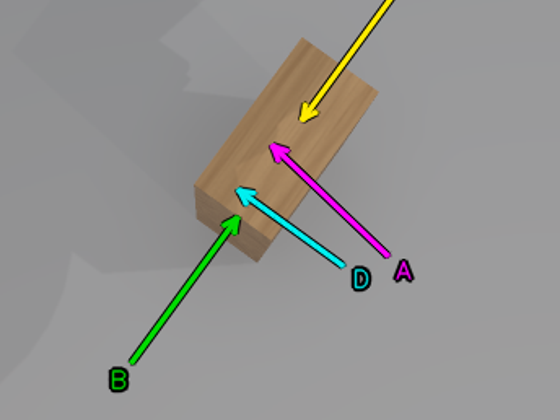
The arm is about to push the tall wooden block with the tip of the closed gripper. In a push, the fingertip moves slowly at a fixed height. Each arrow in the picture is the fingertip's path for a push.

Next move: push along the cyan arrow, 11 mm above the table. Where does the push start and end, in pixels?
From [342, 265] to [239, 190]

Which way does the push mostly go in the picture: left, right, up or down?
left

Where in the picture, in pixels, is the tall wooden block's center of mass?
[277, 162]

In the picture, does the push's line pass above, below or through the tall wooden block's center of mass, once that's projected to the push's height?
Below it

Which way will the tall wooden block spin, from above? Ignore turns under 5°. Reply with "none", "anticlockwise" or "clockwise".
clockwise
